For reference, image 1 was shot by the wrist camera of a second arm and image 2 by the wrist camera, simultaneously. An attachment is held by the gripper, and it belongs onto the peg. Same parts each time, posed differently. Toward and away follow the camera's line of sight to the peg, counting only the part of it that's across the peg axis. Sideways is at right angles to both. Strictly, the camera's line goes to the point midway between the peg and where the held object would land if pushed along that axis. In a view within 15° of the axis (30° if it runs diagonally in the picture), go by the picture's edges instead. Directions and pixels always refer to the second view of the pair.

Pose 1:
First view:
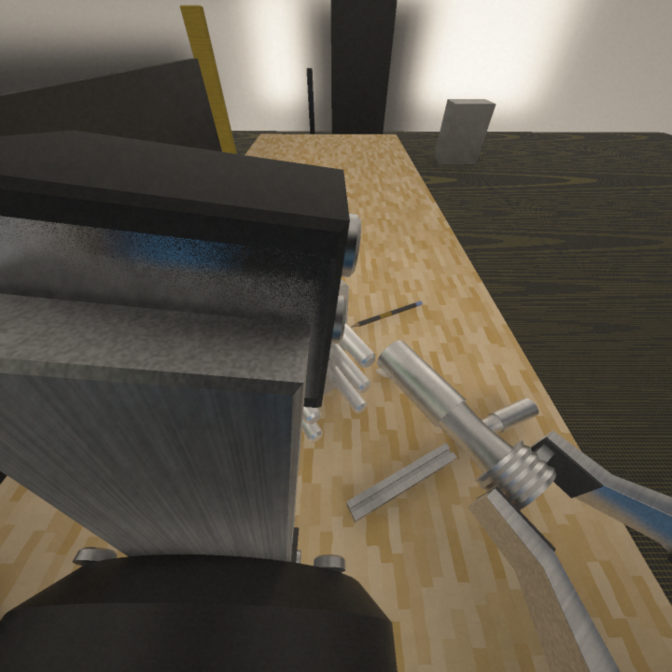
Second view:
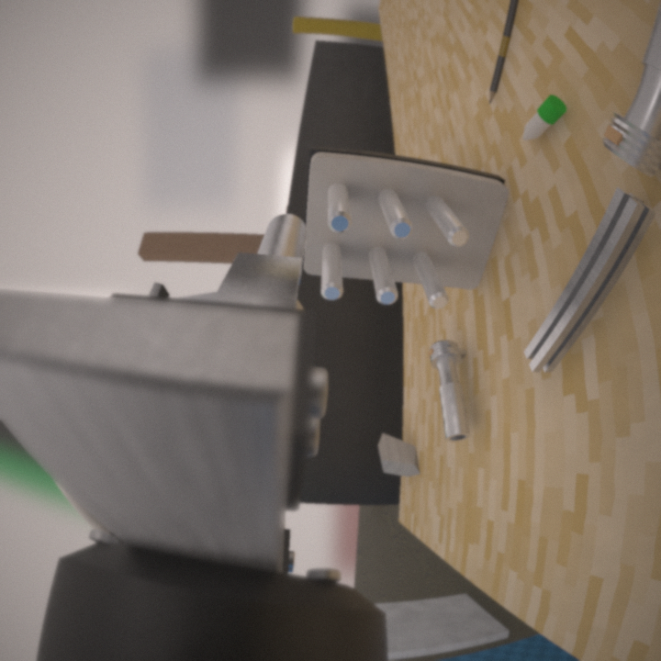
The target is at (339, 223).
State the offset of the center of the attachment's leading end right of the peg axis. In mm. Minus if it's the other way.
-26.9
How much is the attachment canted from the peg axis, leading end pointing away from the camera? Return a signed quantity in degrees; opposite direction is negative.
0
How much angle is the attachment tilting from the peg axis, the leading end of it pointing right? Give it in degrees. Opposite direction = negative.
0
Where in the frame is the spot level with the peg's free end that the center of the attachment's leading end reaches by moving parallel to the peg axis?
(289, 220)

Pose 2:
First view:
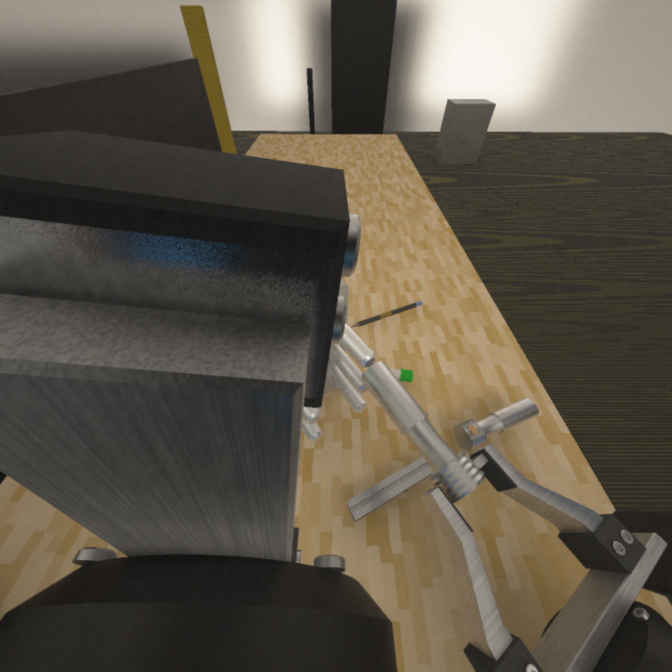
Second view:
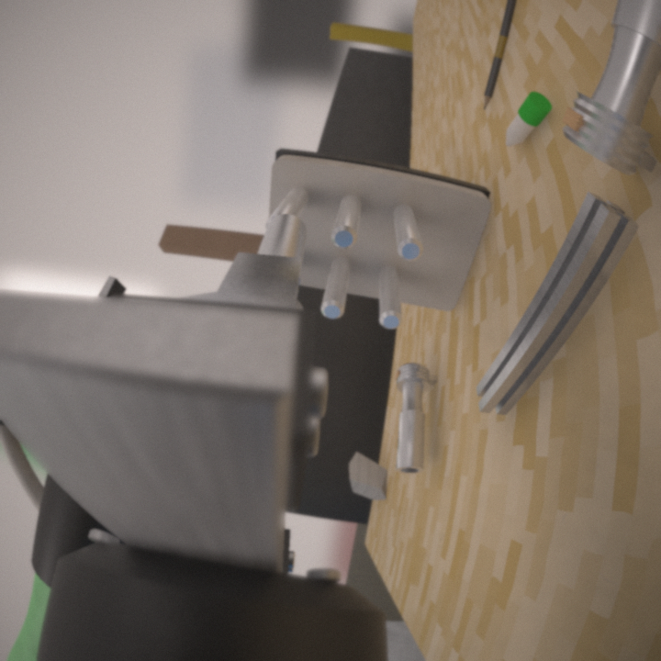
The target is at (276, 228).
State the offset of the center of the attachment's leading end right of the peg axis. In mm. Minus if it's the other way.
5.2
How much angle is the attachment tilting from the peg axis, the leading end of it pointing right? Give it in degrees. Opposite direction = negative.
-6
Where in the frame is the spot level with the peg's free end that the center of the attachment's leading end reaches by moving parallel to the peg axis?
(288, 229)
